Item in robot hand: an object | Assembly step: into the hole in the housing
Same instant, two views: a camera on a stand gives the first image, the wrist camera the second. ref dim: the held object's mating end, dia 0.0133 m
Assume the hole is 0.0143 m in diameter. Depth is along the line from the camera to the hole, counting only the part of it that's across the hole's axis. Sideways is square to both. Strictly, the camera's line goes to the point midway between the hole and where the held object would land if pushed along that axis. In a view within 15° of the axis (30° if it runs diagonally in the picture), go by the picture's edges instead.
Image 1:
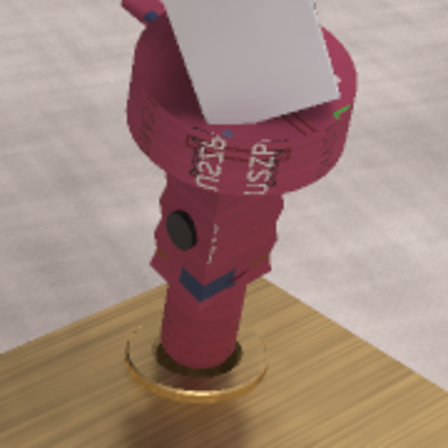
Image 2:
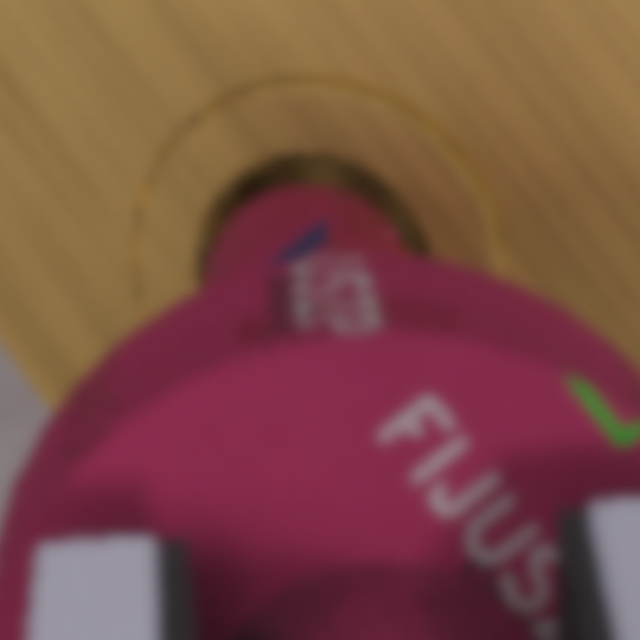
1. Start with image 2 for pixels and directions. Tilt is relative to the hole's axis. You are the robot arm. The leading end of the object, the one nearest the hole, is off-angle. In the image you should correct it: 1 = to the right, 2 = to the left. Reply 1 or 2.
1

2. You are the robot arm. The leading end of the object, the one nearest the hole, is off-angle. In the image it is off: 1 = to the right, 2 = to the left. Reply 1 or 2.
2

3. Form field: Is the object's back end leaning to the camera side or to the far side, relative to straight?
The back end leans 8° to the camera side.
